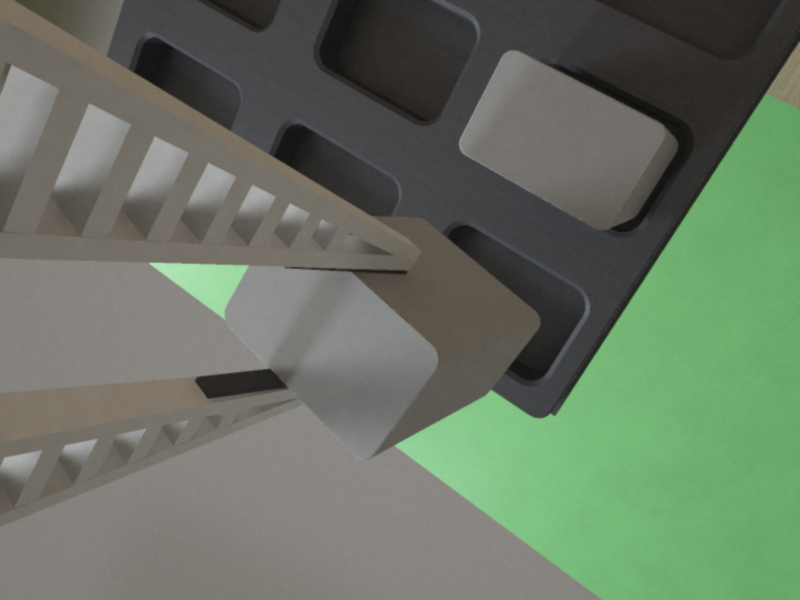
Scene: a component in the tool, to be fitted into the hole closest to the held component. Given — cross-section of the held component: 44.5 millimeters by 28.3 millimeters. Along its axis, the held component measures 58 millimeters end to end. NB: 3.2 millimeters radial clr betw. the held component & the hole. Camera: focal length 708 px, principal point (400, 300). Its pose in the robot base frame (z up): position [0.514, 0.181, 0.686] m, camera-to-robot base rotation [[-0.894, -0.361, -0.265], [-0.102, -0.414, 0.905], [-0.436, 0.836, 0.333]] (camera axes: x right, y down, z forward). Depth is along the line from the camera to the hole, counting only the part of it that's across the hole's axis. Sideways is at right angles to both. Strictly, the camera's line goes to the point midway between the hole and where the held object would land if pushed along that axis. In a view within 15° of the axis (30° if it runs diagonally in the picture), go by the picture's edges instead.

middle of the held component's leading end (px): (448, 306)
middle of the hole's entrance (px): (495, 303)
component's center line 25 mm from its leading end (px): (403, 316)
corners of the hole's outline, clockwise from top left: (455, 217), (592, 300), (536, 389), (409, 306)
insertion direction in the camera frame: [0.40, -0.15, 0.90]
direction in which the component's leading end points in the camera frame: [0.48, -0.09, 0.87]
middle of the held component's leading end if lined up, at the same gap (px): (445, 330)
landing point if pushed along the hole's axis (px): (498, 283)
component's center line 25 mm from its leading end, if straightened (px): (411, 323)

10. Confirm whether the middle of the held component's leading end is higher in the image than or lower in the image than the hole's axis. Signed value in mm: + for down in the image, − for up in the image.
-5.4

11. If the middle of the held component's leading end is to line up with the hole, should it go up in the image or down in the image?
down

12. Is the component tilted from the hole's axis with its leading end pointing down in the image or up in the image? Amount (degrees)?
down, 5°

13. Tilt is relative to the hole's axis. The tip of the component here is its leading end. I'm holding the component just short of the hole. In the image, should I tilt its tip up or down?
Up

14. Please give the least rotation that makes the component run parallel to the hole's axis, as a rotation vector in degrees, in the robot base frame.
[0, 0, -6]

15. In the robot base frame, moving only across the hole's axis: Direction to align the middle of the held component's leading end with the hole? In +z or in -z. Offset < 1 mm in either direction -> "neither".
+z

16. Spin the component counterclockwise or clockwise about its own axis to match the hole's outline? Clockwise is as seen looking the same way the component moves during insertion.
counterclockwise

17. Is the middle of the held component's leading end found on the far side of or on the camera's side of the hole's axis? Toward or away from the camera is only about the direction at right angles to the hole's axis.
camera's side

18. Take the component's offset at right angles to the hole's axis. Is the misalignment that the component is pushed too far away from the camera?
No

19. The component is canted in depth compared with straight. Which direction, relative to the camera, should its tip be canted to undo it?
Away from the camera

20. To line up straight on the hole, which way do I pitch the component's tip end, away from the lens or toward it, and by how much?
Away from the lens, 3°

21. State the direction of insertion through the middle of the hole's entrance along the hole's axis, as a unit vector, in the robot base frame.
[-0.55, 0.84, 0.00]
